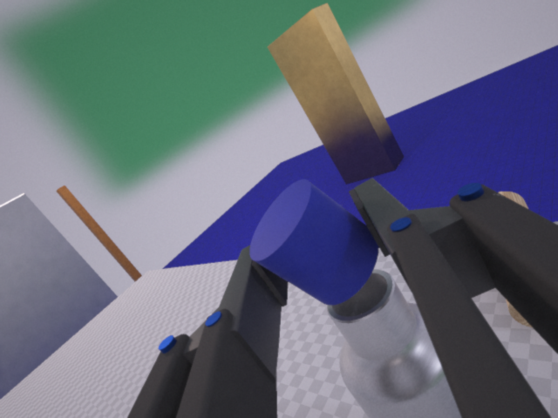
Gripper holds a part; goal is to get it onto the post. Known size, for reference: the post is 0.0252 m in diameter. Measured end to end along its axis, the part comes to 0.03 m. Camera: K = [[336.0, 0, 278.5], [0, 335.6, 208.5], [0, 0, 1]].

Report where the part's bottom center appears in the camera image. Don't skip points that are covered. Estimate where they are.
[344, 264]

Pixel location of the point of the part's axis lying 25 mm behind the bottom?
[289, 226]

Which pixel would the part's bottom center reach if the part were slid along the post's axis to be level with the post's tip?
[357, 285]

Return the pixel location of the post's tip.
[358, 293]

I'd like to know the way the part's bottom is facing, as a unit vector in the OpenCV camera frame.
[0.77, 0.54, 0.32]

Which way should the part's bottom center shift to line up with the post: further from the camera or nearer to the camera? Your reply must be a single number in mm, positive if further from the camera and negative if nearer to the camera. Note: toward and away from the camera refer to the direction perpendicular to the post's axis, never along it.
-4.4

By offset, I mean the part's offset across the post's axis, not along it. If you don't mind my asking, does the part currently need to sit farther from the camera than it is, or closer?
closer

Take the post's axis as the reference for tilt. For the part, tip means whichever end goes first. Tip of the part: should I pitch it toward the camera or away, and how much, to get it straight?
Toward, 6°

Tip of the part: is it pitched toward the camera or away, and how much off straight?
Away, 6°

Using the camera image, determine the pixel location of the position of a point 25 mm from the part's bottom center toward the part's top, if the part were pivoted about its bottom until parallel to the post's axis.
[308, 206]

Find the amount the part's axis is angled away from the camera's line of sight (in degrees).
57°
